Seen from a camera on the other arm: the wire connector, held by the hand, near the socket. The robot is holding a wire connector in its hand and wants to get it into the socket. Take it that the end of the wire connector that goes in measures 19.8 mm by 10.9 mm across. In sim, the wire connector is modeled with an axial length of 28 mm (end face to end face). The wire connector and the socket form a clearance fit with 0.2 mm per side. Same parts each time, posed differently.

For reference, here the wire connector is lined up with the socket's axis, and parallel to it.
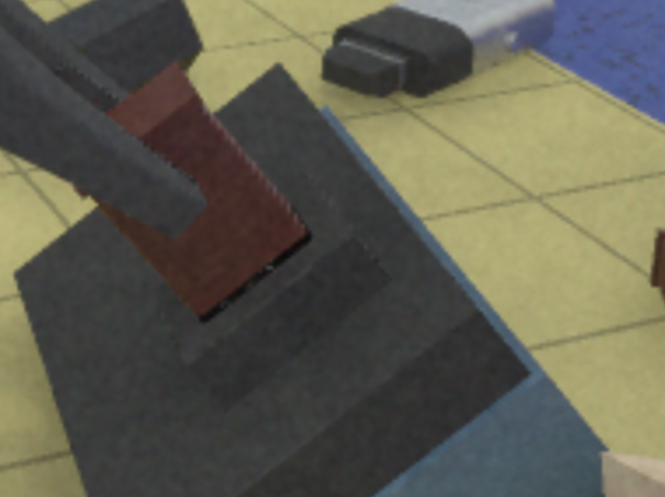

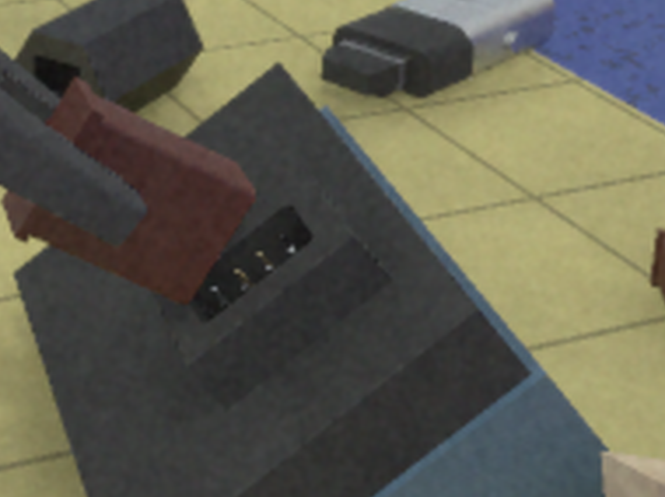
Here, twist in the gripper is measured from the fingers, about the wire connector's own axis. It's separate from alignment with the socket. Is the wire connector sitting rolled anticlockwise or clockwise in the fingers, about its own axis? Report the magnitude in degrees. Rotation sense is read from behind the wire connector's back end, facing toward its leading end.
2.1 deg clockwise
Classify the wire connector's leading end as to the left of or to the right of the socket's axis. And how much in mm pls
1.0 mm left
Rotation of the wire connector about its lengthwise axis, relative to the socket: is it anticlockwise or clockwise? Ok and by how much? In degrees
0.2 deg anticlockwise
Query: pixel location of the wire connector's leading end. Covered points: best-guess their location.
(212, 234)
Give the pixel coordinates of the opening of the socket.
(246, 263)

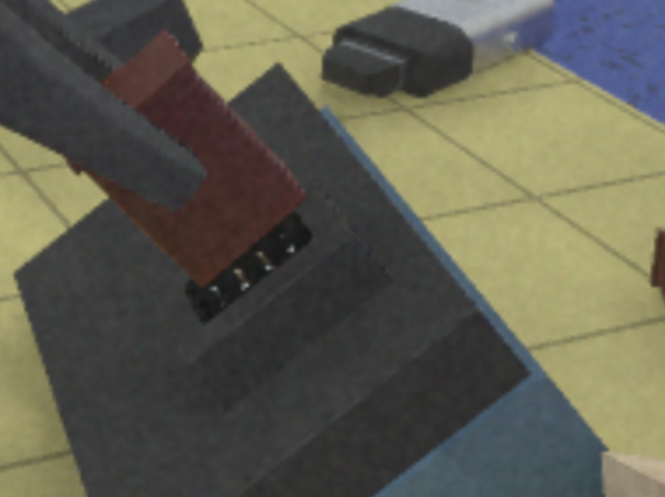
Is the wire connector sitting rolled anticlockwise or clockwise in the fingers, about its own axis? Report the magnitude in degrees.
0.2 deg anticlockwise
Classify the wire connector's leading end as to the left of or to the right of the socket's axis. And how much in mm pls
3.2 mm right
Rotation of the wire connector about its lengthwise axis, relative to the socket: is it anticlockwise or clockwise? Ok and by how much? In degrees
0.4 deg anticlockwise
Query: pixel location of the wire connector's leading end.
(243, 225)
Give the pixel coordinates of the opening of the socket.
(246, 263)

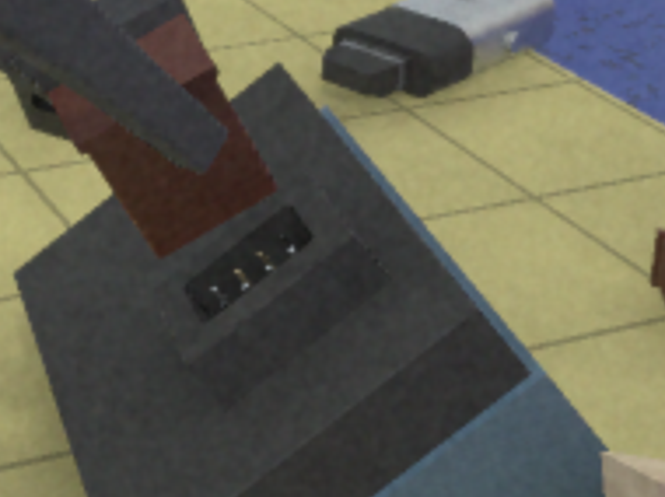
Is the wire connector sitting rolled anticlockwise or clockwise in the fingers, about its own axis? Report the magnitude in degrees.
21.8 deg clockwise
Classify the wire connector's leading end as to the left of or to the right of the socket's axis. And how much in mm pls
1.4 mm right
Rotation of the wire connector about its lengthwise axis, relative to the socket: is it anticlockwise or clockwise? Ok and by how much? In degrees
2.2 deg clockwise
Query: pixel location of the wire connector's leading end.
(205, 200)
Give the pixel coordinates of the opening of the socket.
(246, 263)

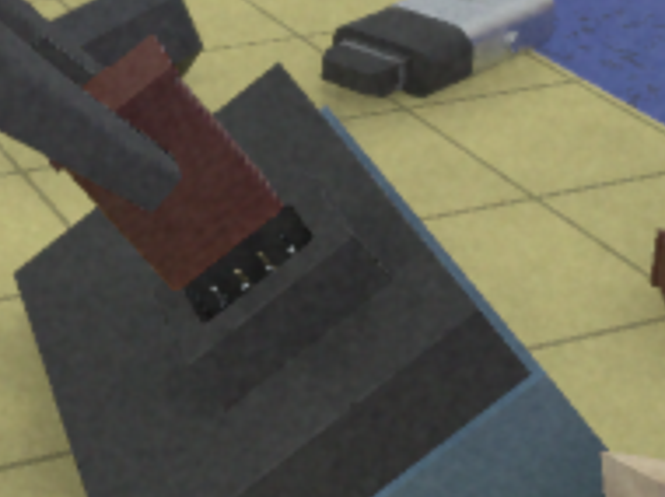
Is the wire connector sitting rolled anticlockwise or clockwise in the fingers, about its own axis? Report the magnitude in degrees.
0.2 deg clockwise
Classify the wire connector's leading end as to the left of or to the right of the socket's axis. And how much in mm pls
0.1 mm left
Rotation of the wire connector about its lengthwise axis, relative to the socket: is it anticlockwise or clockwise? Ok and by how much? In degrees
0.0 deg
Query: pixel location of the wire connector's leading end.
(220, 233)
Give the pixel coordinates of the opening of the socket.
(246, 263)

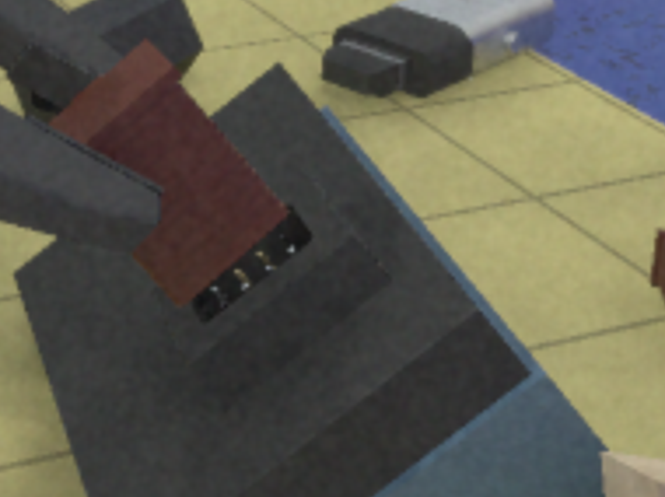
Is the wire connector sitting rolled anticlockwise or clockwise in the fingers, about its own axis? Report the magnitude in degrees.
22.5 deg anticlockwise
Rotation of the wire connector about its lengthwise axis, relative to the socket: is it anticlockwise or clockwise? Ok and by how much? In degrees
5.3 deg anticlockwise
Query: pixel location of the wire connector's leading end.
(222, 245)
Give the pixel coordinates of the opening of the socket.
(246, 263)

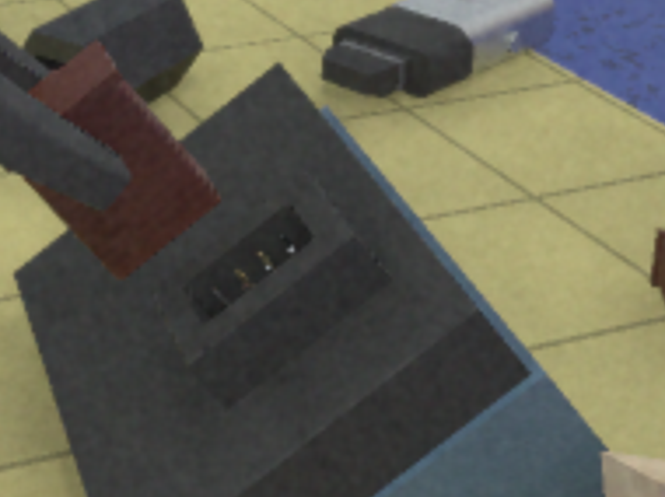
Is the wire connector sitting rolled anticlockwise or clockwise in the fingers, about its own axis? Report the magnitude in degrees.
2.4 deg clockwise
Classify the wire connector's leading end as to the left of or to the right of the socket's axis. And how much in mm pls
5.7 mm left
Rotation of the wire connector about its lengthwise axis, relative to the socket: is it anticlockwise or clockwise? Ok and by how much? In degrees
0.1 deg anticlockwise
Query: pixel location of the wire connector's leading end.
(161, 224)
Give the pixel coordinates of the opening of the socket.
(246, 263)

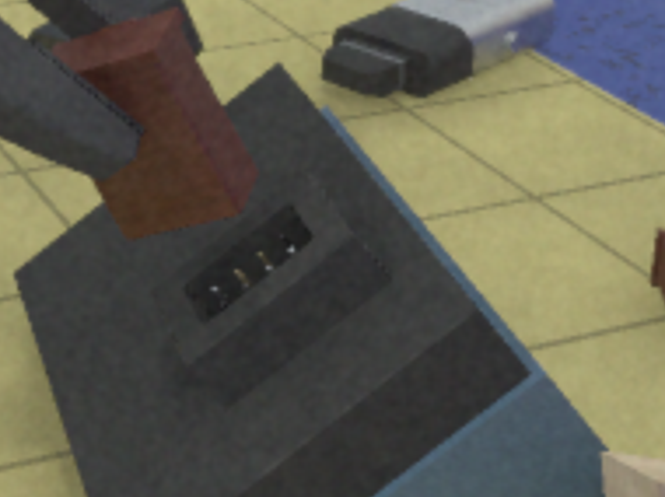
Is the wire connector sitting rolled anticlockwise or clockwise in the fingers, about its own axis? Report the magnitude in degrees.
3.6 deg clockwise
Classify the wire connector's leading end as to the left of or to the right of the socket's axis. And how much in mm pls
0.6 mm left
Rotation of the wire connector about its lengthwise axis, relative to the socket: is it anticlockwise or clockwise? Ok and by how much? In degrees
31.8 deg clockwise
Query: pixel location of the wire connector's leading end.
(192, 206)
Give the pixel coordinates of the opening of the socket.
(246, 263)
